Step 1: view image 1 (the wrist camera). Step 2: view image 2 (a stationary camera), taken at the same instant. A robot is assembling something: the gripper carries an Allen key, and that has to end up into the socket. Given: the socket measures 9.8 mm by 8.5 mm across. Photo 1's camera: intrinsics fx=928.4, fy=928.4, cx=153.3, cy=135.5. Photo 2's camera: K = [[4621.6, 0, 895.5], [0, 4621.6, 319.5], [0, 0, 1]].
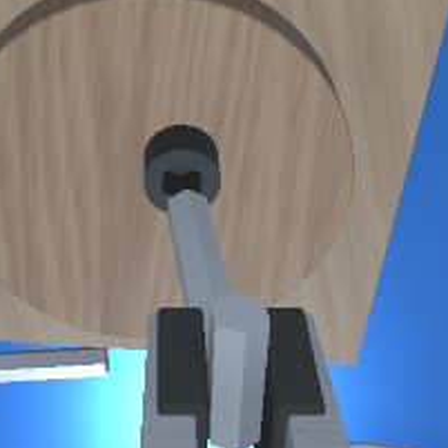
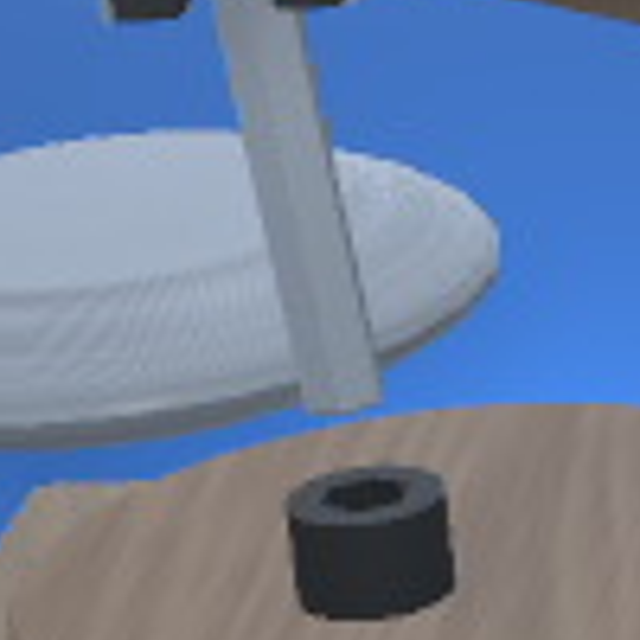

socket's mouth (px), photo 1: (182, 183)
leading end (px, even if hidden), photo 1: (186, 205)
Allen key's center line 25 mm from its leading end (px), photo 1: (204, 284)
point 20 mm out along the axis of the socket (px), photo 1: (184, 238)
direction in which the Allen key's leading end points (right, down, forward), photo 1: [-0.10, -0.50, 0.86]
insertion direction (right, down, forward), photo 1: [0.00, -0.49, 0.87]
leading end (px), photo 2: (346, 403)
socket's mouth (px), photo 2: (365, 494)
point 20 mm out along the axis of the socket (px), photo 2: (343, 313)
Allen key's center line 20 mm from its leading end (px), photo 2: (304, 220)
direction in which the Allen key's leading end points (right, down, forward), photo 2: [0.17, 0.93, 0.32]
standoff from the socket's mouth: 10.7 mm
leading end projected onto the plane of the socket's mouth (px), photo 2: (358, 500)
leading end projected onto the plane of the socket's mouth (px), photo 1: (184, 177)

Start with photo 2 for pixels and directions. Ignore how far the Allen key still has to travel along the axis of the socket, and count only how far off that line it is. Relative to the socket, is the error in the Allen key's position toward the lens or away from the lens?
Toward the lens

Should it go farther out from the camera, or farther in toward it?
Farther out from the camera, 1.3 mm.

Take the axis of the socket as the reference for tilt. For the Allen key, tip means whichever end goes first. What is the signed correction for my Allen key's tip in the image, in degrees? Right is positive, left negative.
-5.6°

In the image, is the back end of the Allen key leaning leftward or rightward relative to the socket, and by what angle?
Leftward, 5.6°

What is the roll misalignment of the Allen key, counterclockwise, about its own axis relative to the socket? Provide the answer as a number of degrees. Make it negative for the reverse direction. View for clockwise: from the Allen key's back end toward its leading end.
5.2
